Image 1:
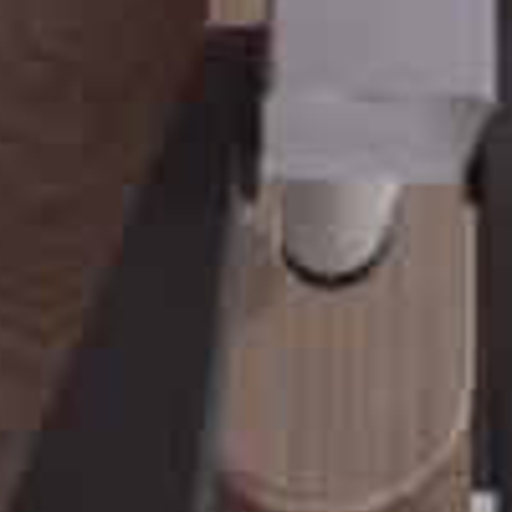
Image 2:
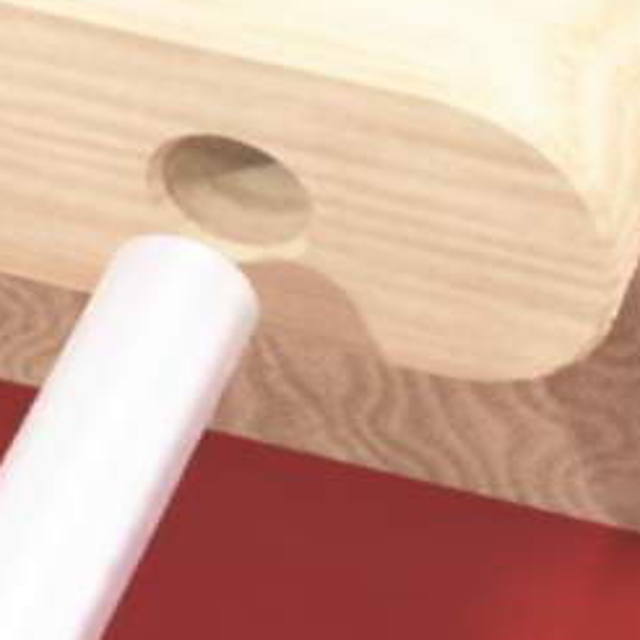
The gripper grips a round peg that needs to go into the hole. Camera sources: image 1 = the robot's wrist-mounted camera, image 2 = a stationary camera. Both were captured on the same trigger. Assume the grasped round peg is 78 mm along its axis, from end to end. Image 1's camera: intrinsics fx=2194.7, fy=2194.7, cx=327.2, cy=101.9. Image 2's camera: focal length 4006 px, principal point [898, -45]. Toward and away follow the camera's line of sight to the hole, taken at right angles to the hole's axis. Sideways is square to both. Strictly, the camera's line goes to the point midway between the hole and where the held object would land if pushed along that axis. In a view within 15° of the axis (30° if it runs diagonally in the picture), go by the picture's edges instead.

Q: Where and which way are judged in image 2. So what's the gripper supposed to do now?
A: It's lined up and straight, so slide it straight in.
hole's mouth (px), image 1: [329, 237]
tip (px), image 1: [331, 223]
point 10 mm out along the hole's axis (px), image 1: [333, 219]
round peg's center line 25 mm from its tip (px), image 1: [342, 170]
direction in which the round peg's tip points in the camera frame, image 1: [-0.04, 0.23, 0.97]
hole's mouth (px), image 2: [231, 200]
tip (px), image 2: [184, 291]
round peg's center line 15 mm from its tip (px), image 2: [92, 469]
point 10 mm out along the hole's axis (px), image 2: [173, 312]
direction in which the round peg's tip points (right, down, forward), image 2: [0.24, -0.66, 0.72]
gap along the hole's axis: 8.1 mm
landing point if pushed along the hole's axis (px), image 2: [231, 201]
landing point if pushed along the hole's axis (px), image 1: [328, 237]
